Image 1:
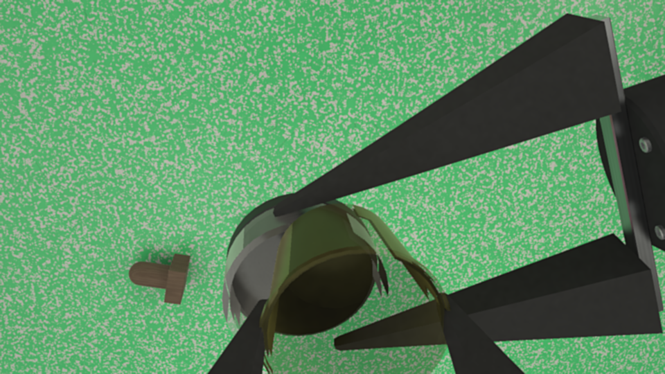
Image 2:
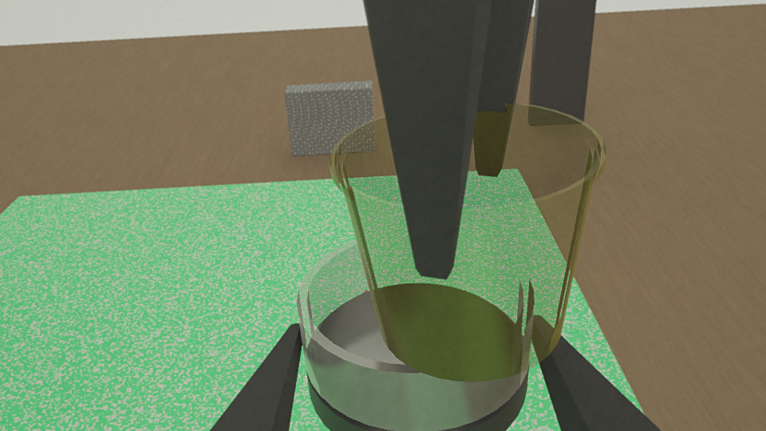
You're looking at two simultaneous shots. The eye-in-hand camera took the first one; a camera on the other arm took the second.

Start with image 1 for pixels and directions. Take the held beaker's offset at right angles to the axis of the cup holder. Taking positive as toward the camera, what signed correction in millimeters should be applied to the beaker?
-15.1 mm
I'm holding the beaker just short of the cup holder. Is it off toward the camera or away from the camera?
It's off toward the camera.
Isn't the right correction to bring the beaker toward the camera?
No
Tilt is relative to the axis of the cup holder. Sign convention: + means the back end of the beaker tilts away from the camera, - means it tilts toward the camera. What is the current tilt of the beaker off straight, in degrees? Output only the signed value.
+2
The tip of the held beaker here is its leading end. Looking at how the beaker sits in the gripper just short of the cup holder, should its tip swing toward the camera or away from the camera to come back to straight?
Its tip should swing 2° away from the camera.
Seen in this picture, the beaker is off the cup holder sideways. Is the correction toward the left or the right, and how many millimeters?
Toward the left, 13.7 mm
